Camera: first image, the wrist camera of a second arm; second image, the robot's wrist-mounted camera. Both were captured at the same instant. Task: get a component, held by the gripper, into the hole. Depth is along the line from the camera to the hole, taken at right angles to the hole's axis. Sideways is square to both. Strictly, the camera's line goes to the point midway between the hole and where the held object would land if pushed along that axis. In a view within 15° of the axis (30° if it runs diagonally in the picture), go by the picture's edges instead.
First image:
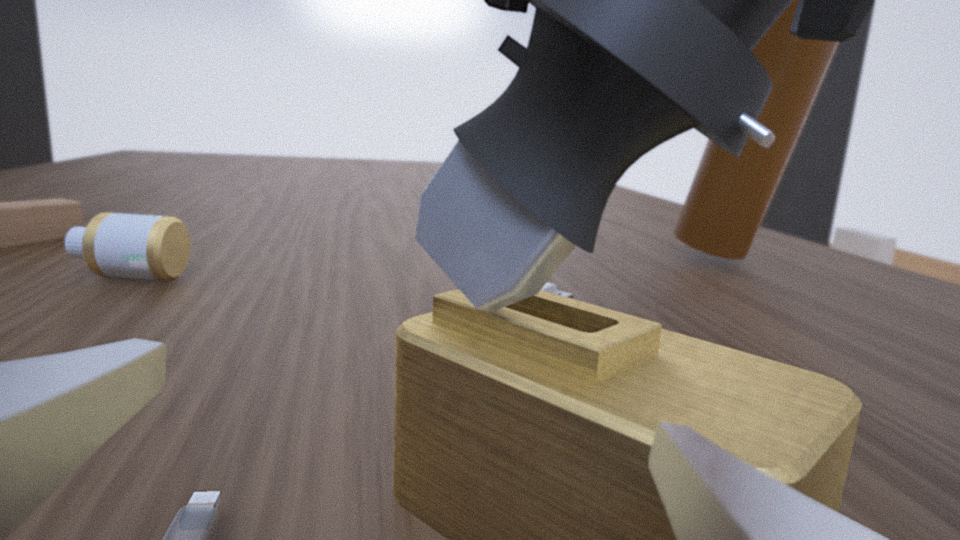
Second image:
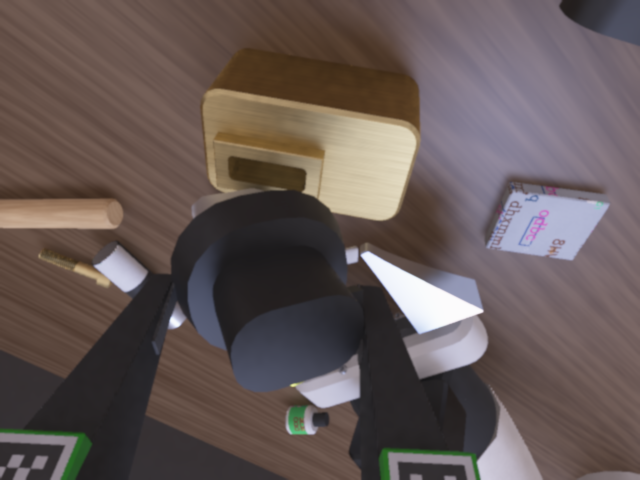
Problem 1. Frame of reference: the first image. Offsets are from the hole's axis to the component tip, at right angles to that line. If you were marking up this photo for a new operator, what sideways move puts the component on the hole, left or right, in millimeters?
Right, 18 mm
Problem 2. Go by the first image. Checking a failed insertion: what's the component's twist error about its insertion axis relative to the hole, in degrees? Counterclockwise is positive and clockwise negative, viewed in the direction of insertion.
5°
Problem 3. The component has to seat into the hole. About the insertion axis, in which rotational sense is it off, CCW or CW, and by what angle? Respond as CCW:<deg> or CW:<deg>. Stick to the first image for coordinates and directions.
CCW:5
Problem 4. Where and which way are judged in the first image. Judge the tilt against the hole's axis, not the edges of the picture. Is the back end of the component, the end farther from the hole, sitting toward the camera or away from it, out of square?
Toward the camera
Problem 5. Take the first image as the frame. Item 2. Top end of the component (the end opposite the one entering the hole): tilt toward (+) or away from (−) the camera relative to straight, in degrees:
8°
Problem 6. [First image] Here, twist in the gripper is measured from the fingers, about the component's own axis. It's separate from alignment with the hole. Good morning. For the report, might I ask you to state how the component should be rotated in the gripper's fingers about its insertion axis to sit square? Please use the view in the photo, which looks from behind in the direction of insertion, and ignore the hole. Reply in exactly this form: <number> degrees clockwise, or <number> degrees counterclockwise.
4 degrees clockwise
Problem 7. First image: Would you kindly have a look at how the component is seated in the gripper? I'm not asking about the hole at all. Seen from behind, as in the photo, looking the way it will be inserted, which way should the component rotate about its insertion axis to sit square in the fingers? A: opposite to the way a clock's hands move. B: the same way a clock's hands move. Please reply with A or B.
B
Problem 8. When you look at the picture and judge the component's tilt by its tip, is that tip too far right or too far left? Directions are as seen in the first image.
The tip is too far left.
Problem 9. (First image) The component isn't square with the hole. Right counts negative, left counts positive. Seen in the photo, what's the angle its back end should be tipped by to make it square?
32°
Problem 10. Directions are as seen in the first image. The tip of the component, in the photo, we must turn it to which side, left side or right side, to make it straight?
right
